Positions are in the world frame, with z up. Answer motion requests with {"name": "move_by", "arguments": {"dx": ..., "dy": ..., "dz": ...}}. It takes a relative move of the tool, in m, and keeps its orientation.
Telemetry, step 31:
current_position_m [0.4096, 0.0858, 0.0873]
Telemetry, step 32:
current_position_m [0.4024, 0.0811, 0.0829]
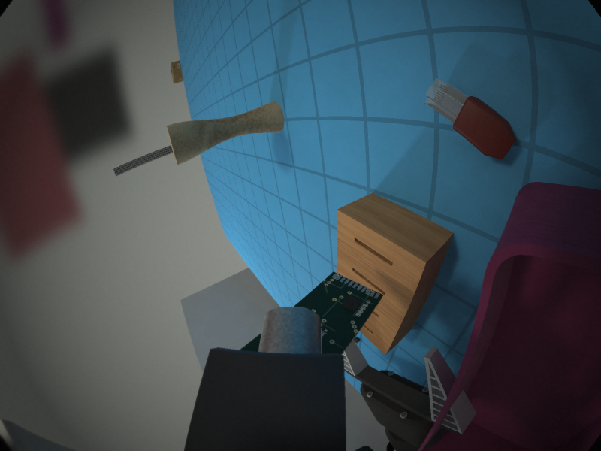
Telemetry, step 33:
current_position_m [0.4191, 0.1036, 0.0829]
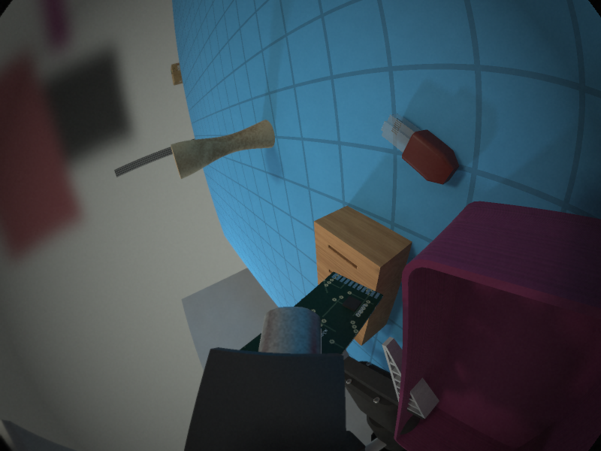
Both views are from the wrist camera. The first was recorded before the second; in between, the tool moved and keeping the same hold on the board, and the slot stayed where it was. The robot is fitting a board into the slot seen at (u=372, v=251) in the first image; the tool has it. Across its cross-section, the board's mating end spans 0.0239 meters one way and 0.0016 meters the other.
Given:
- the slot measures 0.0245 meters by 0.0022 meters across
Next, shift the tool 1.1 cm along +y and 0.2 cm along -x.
{"name": "move_by", "arguments": {"dx": -0.0020, "dy": 0.0110, "dz": 0.0000}}
